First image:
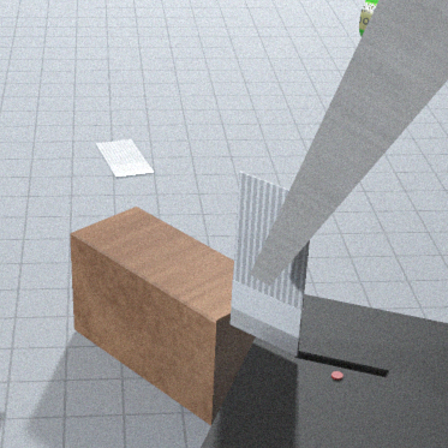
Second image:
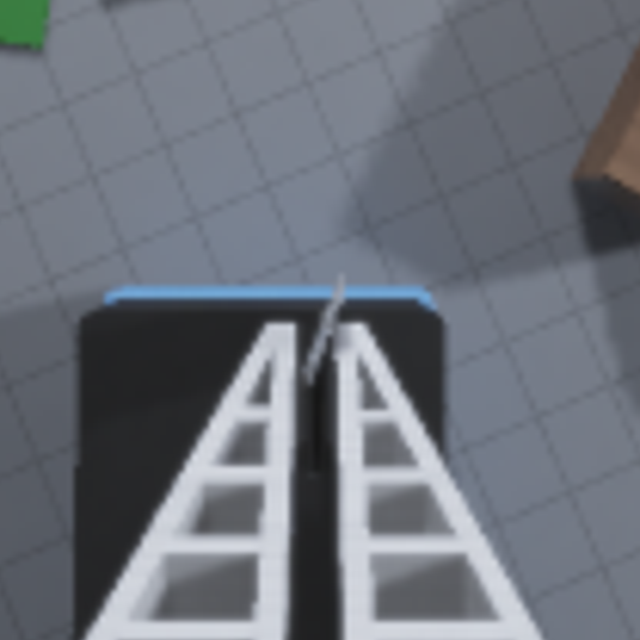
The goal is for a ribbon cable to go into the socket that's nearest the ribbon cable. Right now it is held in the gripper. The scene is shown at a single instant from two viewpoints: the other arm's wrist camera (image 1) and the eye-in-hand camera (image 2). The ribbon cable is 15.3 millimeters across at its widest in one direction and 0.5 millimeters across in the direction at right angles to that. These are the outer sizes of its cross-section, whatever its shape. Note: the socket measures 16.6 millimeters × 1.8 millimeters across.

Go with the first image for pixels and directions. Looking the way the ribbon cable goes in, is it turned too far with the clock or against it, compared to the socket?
With it

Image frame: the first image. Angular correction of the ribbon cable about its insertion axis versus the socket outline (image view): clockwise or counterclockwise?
counterclockwise

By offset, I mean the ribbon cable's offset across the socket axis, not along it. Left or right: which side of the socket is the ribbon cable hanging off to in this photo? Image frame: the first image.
left

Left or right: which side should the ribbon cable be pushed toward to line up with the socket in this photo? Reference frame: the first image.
right

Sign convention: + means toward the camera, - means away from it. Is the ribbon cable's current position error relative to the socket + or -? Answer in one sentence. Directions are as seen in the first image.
The error is -.

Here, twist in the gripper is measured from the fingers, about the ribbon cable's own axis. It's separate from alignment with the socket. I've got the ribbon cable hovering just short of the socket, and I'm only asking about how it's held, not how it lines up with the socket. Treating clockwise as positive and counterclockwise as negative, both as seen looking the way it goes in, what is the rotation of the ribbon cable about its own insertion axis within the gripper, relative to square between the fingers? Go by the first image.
20°

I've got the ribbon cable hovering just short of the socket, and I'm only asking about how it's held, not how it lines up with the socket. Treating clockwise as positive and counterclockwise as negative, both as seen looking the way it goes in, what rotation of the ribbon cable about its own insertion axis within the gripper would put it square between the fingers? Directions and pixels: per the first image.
-20°
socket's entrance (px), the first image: (341, 363)
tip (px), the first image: (263, 339)
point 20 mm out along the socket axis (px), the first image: (354, 271)
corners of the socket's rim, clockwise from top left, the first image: (298, 351), (387, 370), (385, 376), (296, 357)
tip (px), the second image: (322, 323)
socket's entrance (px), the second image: (315, 421)
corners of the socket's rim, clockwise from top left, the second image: (310, 367), (321, 367), (321, 476), (309, 476)
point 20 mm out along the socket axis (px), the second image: (315, 442)
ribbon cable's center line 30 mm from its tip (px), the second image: (324, 340)
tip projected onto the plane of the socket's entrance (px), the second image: (322, 323)
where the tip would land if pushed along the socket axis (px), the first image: (263, 343)
